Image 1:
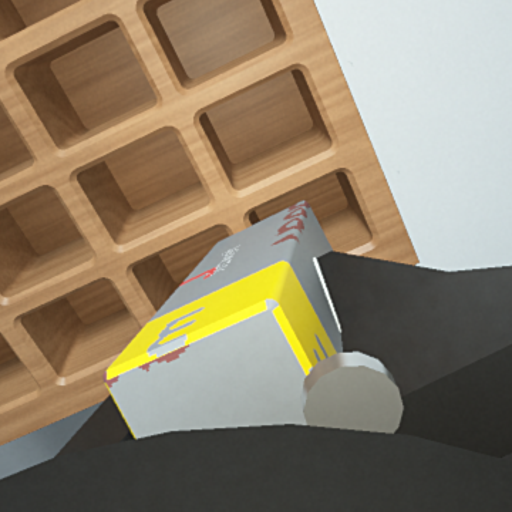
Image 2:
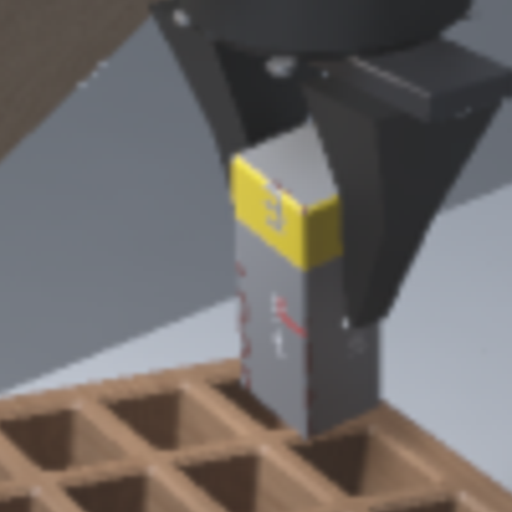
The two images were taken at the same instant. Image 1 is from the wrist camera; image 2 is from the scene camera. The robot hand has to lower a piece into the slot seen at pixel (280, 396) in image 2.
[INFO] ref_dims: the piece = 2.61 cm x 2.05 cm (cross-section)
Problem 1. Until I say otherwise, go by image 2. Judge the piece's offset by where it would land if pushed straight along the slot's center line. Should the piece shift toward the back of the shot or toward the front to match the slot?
Toward the back

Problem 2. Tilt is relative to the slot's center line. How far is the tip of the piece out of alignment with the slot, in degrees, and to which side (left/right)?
6 degrees, right

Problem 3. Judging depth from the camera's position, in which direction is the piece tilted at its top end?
Toward the camera's position

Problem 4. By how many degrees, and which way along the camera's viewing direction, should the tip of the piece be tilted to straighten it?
15° toward the camera

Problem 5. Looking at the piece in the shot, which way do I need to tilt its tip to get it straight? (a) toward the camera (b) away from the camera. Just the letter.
a

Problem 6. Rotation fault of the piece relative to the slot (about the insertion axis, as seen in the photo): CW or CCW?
CCW

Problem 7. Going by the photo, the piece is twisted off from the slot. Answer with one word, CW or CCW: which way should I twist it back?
CW

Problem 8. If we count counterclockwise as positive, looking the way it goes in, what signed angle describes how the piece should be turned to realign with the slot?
-4°

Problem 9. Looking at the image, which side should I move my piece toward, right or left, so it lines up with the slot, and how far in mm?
Left, 6.7 mm

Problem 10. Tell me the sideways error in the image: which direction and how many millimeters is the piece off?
Right, 6.7 mm
